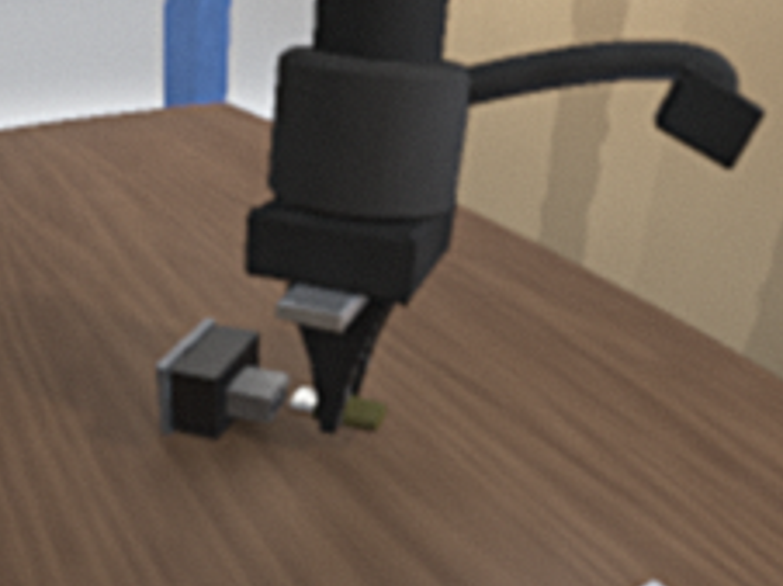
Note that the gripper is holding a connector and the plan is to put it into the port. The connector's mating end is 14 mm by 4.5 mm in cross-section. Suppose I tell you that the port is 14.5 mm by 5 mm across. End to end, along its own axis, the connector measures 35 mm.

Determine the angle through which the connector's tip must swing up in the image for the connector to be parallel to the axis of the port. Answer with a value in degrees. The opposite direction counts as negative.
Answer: -1.7

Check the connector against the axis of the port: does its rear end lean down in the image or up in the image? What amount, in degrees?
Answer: down, 1.7°

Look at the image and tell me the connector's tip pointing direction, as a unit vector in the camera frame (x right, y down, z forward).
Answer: [-0.96, -0.23, 0.12]

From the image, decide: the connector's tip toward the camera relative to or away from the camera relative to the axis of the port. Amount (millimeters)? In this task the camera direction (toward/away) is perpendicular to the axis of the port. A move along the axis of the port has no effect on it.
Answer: Can't tell exactly from this view: probably between 6.0 mm toward and 13.0 mm away. A closer look or another angle would help.

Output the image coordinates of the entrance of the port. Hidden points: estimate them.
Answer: [279, 398]

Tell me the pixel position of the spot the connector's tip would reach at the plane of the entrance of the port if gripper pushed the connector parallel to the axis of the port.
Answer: [279, 395]

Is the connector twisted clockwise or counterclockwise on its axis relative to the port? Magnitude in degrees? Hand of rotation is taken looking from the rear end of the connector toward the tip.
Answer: Hard to tell from this view: probably between 39.0° clockwise and 7.0° counterclockwise. I'd look again from closer, or from another side.

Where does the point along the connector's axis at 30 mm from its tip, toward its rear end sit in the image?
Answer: [369, 415]

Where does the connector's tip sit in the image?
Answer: [296, 398]
